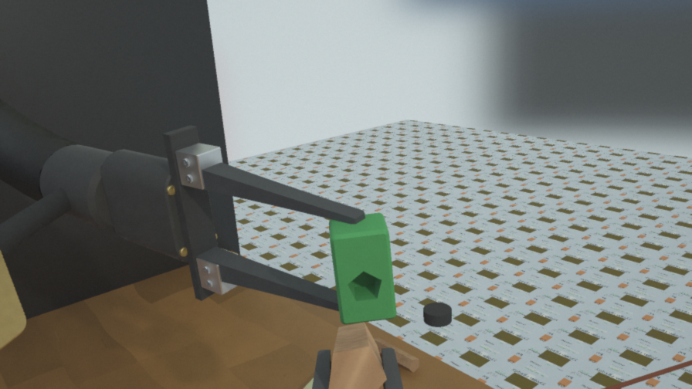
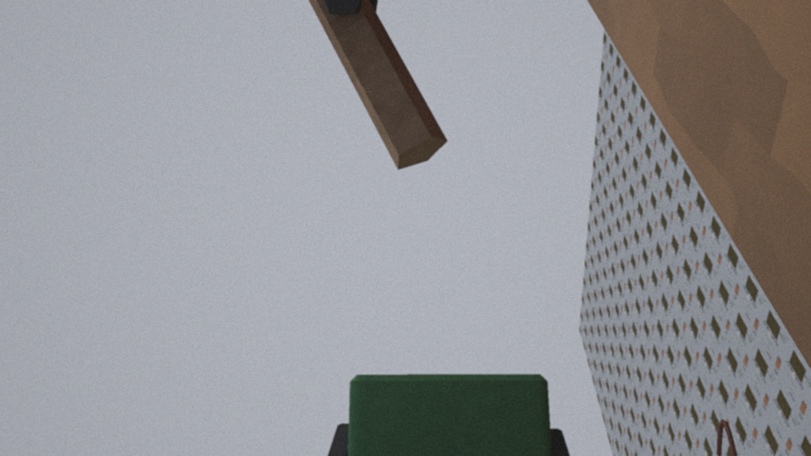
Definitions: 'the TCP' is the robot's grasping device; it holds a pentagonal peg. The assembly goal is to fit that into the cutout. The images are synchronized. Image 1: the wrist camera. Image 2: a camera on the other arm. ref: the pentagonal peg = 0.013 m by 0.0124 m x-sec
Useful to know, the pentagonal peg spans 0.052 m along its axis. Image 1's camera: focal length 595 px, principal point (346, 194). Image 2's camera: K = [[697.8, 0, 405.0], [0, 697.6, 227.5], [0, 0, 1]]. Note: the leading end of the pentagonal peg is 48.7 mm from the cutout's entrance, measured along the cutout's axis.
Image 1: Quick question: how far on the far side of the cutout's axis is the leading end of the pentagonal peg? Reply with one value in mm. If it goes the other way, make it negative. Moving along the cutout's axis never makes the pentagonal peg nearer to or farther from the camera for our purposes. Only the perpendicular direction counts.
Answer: -9
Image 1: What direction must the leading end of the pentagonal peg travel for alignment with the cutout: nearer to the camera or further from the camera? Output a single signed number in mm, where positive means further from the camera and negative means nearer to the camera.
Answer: 9
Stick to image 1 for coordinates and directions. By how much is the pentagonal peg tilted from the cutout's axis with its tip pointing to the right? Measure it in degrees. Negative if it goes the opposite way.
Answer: 0
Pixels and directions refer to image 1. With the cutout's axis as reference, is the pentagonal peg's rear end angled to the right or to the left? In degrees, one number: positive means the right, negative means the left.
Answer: 0
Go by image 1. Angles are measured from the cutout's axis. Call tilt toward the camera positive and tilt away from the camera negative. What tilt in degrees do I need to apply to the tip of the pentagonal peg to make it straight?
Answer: +26°
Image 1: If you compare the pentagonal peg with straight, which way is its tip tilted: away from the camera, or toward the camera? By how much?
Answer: Away from the camera, 26 degrees
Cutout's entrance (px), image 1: (365, 287)
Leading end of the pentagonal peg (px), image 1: (354, 342)
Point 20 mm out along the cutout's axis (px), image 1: (369, 314)
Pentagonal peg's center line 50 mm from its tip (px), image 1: (355, 373)
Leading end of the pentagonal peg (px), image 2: (420, 153)
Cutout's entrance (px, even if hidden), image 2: (462, 378)
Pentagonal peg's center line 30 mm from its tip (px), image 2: (363, 46)
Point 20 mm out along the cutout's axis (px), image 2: (460, 285)
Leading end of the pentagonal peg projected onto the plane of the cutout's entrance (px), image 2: (421, 375)
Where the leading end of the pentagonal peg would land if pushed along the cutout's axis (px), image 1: (346, 269)
